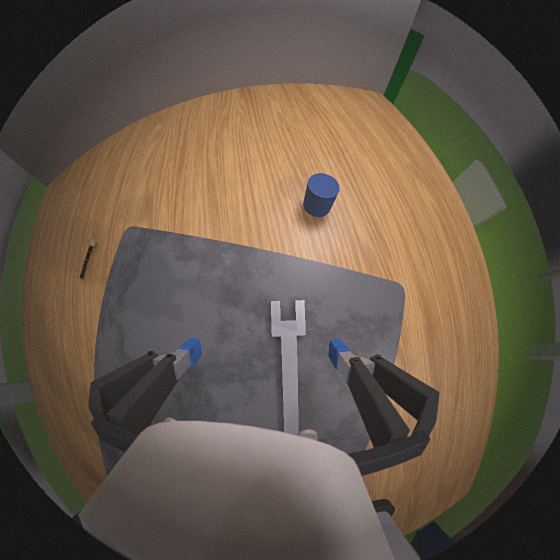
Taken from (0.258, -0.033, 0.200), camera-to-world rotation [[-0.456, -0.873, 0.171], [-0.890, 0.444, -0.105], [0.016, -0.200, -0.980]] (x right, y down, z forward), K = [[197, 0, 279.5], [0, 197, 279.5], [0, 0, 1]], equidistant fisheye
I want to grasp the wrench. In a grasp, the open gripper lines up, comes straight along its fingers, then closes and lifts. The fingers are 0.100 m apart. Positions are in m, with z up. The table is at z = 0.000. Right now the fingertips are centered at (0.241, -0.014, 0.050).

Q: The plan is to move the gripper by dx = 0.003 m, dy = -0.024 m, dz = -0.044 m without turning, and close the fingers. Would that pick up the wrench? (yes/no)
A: yes

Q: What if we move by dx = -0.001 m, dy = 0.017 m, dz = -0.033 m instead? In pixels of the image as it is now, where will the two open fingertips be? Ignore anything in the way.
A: (199, 350) and (304, 353)

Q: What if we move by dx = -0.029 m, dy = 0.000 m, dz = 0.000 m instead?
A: (217, 379) and (343, 378)
